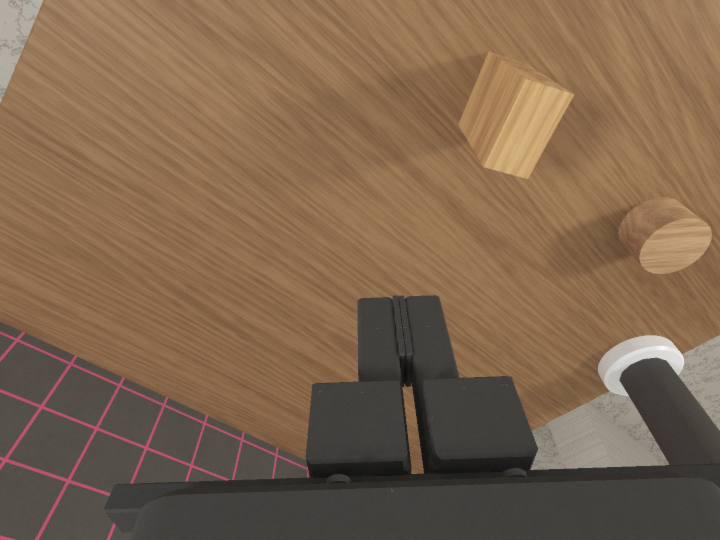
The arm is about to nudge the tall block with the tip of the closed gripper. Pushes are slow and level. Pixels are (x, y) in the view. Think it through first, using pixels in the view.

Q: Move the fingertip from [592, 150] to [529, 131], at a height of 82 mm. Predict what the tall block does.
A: Center of mass: [507, 112]
The push is 82 mm up, and the edge of the base is 16 mm past the center of mass.
Tipping takes table friction over about 0.2, and most tables have more.
Answer: It starts to tip over.
